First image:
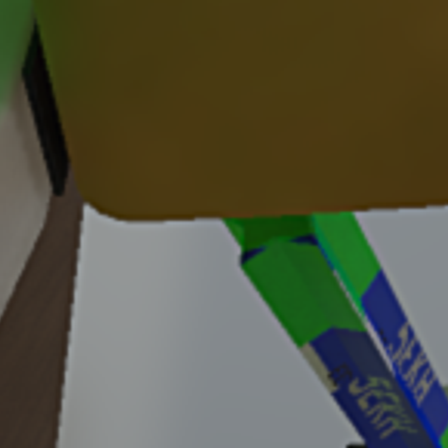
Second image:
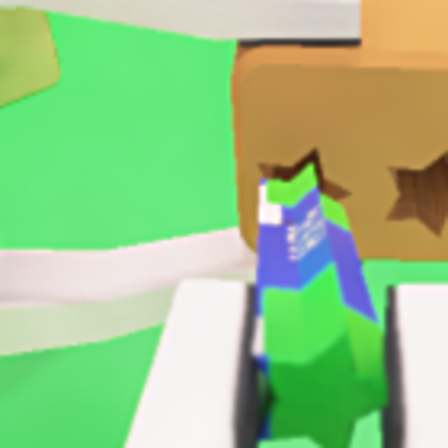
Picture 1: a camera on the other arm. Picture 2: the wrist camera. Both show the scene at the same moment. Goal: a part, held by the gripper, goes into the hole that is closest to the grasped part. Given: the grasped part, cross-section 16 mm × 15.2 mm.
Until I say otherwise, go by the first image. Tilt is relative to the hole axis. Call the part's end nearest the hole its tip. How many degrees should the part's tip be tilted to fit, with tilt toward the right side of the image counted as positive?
19°

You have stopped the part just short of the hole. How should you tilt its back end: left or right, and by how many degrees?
Left, 19°

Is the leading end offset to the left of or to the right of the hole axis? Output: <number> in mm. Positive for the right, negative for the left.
+3.7

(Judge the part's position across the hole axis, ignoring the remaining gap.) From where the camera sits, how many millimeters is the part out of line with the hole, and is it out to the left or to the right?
3.7 mm, to the right

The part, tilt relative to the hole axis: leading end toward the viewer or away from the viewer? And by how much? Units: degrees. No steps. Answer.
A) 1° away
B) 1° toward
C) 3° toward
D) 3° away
C
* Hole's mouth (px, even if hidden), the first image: (239, 142)
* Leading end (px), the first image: (274, 208)
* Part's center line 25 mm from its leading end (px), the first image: (334, 307)
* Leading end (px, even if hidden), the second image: (298, 205)
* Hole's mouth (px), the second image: (300, 192)
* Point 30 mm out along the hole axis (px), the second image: (296, 277)
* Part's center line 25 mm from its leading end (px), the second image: (301, 236)
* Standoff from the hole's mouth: 11.6 mm
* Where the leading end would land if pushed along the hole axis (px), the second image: (299, 175)
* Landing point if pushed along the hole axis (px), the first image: (272, 141)

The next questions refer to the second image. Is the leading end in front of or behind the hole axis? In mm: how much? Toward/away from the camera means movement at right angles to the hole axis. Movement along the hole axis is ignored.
3.7 mm in front

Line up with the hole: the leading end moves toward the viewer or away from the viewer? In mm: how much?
3.7 mm away

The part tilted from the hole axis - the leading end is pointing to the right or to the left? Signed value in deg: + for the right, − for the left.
-2
